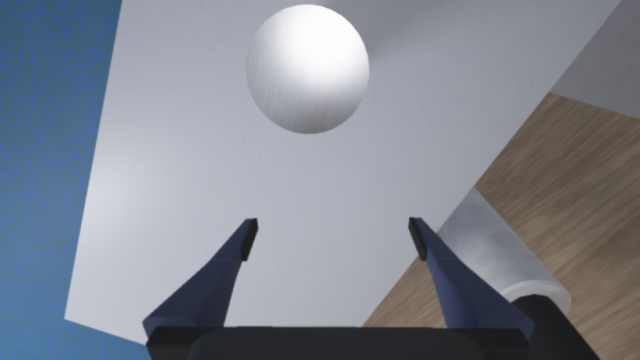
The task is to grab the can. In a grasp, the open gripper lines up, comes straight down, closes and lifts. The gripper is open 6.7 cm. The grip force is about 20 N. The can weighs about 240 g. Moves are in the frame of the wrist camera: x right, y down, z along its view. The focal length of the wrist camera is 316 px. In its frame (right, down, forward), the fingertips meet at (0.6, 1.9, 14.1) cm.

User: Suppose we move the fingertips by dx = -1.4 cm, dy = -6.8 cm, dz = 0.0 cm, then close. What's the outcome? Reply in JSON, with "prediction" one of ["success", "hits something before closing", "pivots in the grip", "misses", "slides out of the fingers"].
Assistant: {"prediction": "success"}
